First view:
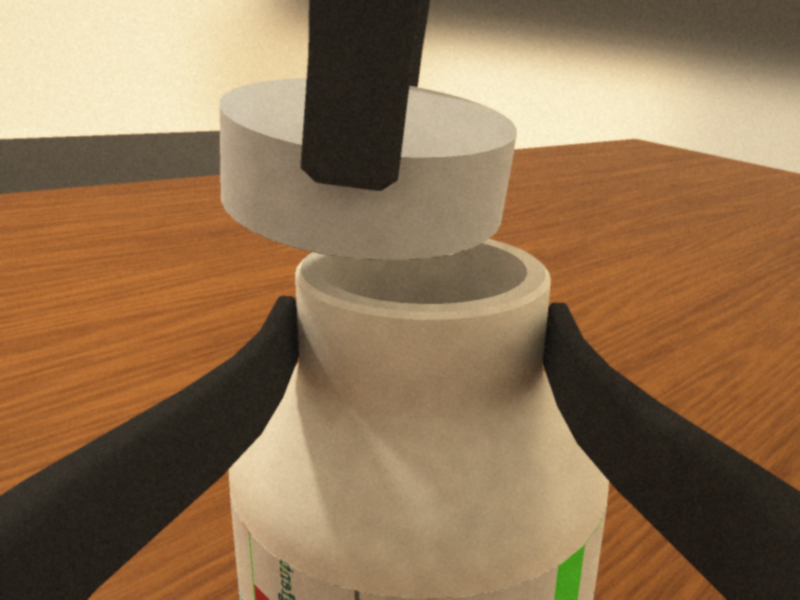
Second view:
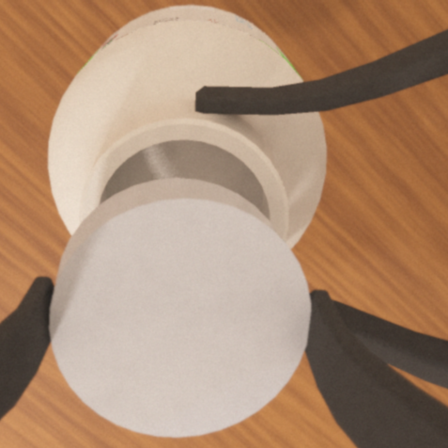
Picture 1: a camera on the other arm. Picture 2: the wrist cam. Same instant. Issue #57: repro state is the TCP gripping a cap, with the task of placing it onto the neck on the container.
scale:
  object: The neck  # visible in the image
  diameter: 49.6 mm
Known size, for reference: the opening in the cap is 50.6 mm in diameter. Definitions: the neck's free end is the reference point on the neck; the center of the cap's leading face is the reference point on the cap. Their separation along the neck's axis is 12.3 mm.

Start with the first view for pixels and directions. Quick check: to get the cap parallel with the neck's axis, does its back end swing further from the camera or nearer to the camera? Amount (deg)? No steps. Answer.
Further, 7°
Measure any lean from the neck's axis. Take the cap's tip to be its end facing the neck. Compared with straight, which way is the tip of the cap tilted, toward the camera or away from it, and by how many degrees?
Away from the camera, 7°
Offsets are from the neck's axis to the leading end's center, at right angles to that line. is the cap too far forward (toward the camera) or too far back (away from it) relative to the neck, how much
too far back, 1.9 mm
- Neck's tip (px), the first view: (422, 265)
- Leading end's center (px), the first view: (363, 200)
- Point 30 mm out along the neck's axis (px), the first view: (426, 108)
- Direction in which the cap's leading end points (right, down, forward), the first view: [-0.10, 0.88, 0.47]
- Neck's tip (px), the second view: (183, 225)
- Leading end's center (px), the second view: (174, 293)
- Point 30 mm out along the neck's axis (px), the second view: (180, 283)
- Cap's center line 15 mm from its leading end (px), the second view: (180, 321)
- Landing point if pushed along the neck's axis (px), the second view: (175, 269)
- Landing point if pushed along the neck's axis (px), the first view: (363, 261)
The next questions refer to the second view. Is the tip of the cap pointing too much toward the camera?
No
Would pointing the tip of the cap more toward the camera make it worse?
No
